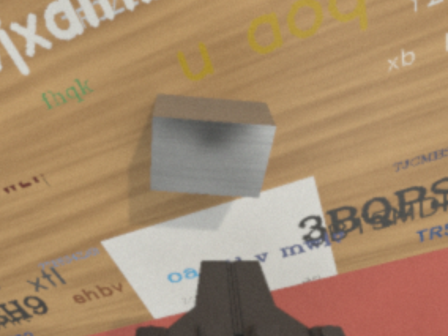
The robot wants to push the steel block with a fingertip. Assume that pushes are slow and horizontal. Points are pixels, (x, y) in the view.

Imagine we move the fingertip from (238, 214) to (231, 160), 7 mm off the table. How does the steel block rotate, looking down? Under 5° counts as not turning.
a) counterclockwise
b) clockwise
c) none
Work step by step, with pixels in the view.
In the view, it goes mostly up.
The center of mass is at (208, 146). Projected to the push's height, it's at (208, 140).
The push's line passes right of the center of mass.
Pushing up, right of the center of mass, turns it counterclockwise.
Answer: a
